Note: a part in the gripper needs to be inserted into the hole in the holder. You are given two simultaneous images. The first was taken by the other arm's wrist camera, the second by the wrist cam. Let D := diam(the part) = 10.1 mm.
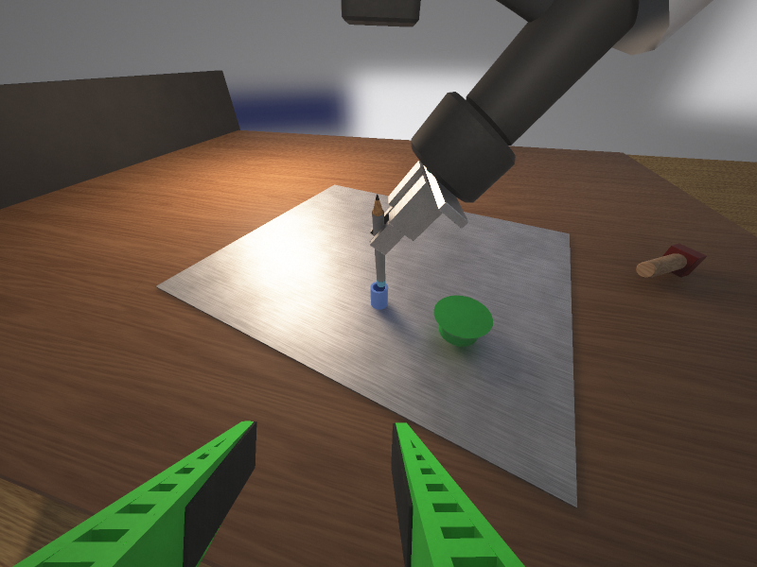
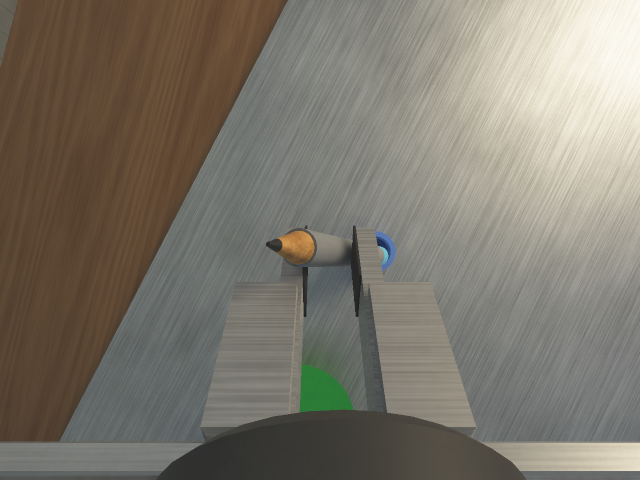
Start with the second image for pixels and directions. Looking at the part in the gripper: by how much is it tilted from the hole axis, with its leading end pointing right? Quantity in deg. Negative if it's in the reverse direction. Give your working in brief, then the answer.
Leading end at (378,256)
50 mm back along its center line: (356,253)
If it were straight, that would be at (396,256)
The difference has a component of 39.0 px left
At about 2.48 px/mm, that's 39.0 / 2.48 = 15.7 mm
Its back end leans asin(15.7 / 50) = 18° that way, so its leading end points right
Answer: 18

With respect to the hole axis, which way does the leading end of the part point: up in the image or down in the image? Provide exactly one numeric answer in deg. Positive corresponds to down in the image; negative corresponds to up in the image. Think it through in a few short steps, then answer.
Leading end at (378,256)
50 mm back along its center line: (356,253)
If it were straight, that would be at (396,256)
The difference has a component of 3.1 px up in the image
At about 2.48 px/mm, that's 3.1 / 2.48 = 1.2 mm
Its back end leans asin(1.2 / 50) = 1° that way, so its leading end points down in the image
Answer: 1

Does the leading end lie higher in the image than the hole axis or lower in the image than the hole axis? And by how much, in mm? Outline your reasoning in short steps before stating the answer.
Leading end at (378,256), hole at (375,251)
Gap along the axis ≈ 3.6 mm
Pushed straight in, it lands at (377,256)
Its miss has a component of 4.5 px down in the image
Scale that way ≈ 1.89 px/mm
Offset = 4.5 / 1.89 = 2.4 mm
Answer: Lower, 2.4 mm
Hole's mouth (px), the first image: (379,287)
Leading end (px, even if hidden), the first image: (381,284)
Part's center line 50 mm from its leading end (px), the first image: (380,259)
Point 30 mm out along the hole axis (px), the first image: (379,267)
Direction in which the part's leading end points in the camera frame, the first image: [0.03, 0.51, 0.86]
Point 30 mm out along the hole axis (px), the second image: (384,251)
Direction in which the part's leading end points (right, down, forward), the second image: [0.32, 0.06, 0.95]
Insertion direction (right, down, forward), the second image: [0.00, 0.03, 1.00]
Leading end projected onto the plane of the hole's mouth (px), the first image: (381,286)

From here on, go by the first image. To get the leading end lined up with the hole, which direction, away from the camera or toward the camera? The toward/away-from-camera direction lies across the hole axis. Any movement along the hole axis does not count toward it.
Toward

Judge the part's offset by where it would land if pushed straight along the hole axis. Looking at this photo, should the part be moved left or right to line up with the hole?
It should be moved left.
